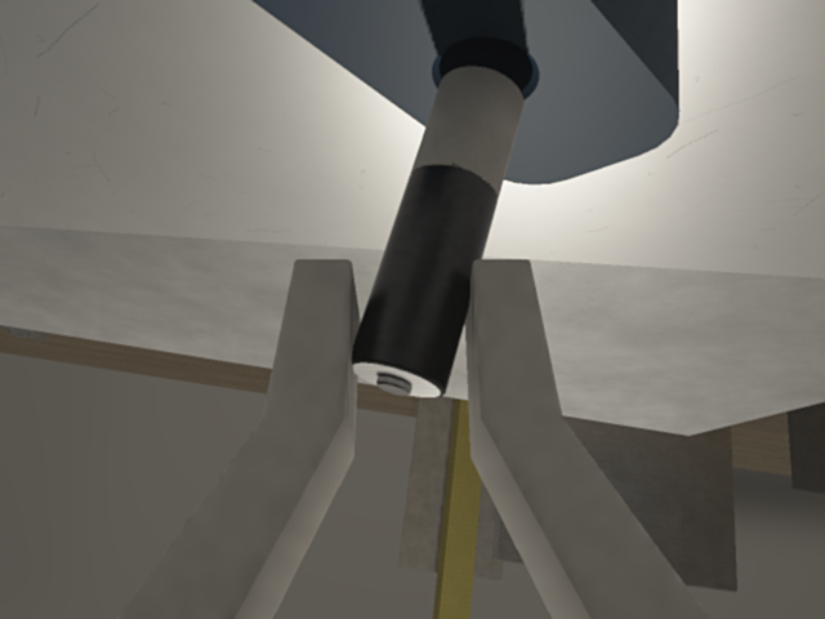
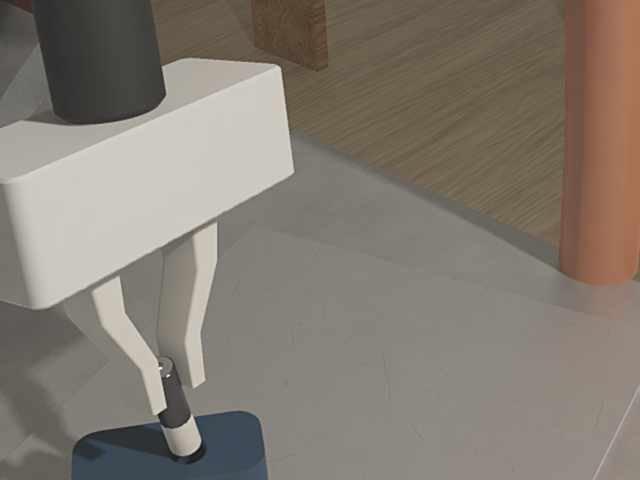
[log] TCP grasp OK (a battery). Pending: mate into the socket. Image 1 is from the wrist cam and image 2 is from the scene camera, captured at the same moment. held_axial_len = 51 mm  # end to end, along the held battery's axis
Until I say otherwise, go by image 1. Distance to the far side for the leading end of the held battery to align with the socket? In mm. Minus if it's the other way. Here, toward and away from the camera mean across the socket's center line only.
+0.2
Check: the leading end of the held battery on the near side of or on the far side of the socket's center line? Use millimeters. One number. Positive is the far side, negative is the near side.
-0.2
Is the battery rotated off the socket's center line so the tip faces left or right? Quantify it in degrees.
Right, 9 degrees
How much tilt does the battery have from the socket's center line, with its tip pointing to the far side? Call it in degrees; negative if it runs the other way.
+1
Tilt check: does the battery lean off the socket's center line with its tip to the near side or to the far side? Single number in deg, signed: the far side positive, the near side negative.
+1
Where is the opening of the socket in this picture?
[484, 76]
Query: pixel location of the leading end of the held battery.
[481, 96]
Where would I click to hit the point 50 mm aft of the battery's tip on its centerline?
[395, 381]
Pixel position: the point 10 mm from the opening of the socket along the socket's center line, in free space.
[479, 126]
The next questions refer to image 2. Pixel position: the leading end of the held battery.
[185, 443]
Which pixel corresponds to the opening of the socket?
[187, 450]
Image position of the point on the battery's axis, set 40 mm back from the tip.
[163, 383]
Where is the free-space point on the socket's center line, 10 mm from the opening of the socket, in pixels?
[184, 434]
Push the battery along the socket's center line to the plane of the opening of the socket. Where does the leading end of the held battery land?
[186, 450]
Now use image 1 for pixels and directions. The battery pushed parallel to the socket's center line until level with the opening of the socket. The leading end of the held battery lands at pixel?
[483, 75]
